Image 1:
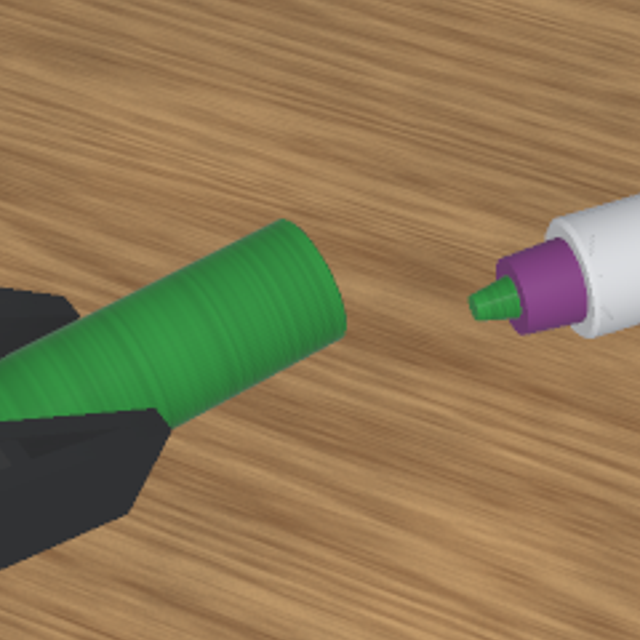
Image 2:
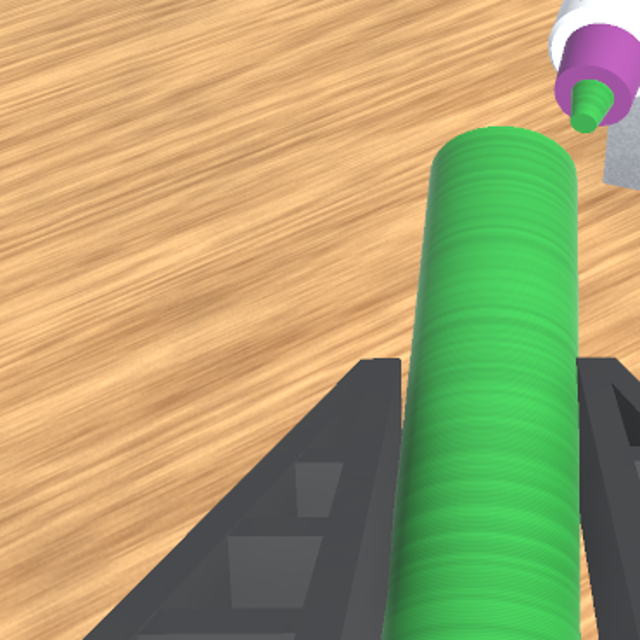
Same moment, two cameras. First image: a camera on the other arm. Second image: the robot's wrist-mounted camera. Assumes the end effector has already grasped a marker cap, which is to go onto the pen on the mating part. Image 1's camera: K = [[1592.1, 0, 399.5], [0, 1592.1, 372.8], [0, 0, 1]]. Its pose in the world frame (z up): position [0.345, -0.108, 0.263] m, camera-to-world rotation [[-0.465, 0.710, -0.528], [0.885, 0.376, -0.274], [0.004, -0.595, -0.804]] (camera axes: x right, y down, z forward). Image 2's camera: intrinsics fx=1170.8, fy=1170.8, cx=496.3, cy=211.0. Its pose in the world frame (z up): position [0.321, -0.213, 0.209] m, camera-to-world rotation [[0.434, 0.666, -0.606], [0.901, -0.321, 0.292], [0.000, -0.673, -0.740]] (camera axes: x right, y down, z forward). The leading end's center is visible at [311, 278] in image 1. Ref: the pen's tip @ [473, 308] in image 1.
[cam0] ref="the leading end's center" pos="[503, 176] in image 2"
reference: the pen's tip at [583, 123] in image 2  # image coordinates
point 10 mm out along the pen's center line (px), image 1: [398, 330]
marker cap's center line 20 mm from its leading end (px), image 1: [164, 354]
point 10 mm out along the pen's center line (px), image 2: [564, 179]
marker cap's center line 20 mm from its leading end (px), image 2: [496, 325]
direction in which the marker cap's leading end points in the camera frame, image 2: [0.04, -0.75, 0.66]
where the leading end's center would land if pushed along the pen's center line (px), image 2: [546, 65]
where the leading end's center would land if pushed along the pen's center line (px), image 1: [460, 235]

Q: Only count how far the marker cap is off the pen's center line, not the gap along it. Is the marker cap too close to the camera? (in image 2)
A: Yes.

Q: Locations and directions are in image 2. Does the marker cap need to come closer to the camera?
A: No.

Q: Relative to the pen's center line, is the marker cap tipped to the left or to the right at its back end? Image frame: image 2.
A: right

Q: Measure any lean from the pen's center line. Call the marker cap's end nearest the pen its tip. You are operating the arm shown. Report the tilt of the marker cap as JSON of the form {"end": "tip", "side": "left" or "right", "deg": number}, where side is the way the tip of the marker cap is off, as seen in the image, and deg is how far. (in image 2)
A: {"end": "tip", "side": "left", "deg": 13}

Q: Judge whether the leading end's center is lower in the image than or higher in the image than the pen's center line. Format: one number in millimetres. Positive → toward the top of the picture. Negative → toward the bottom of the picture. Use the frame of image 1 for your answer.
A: 9.0

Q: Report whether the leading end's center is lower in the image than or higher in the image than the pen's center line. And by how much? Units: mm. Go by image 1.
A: 9.0 mm higher

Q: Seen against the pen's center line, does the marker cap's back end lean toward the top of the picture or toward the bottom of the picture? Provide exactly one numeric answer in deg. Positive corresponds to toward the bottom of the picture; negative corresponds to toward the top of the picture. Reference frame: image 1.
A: 11
